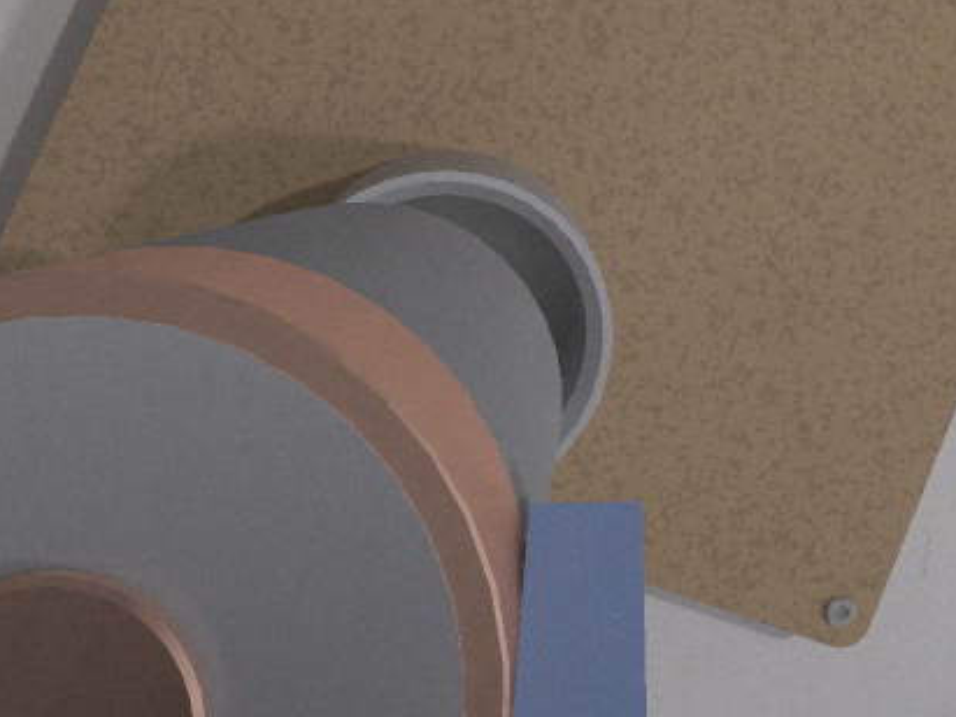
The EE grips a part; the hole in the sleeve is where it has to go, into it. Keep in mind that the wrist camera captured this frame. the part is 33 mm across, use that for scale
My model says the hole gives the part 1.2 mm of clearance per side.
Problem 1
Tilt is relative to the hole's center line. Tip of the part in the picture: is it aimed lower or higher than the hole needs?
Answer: lower
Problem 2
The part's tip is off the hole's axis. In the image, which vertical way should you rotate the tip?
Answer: Up
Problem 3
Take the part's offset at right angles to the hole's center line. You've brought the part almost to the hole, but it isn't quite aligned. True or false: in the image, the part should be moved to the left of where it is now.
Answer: False
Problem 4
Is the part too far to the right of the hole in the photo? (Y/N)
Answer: N
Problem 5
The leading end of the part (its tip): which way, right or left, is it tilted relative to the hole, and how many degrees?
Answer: Right, 5°
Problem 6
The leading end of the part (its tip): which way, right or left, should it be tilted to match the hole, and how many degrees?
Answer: Left, 5°
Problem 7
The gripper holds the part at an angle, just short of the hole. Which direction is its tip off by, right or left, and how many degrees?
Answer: Right, 5 degrees
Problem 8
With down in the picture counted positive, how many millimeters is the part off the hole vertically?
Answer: -8.3 mm
